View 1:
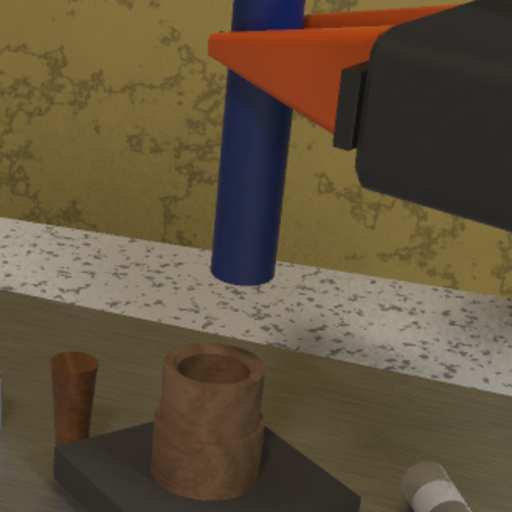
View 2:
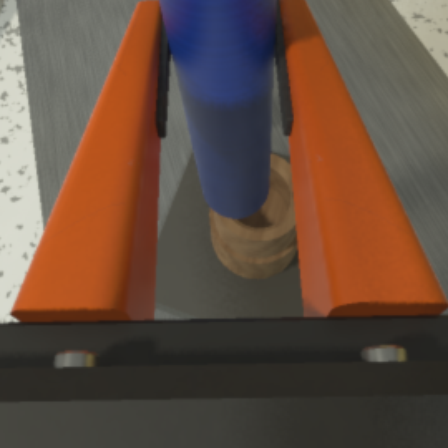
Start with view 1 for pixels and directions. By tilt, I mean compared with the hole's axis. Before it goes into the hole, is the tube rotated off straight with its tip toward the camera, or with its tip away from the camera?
It's rotated with its tip away from the camera.

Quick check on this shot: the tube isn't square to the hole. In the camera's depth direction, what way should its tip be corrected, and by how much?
Toward the camera, 3°

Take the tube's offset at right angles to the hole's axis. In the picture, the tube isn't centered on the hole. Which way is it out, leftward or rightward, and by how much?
Rightward, 7 mm

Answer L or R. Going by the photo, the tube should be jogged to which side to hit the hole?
L

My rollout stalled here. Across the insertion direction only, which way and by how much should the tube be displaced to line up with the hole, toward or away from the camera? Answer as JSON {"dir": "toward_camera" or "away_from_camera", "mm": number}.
{"dir": "away_from_camera", "mm": 16}

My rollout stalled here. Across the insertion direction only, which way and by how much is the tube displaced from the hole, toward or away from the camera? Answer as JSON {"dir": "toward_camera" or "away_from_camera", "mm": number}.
{"dir": "toward_camera", "mm": 16}
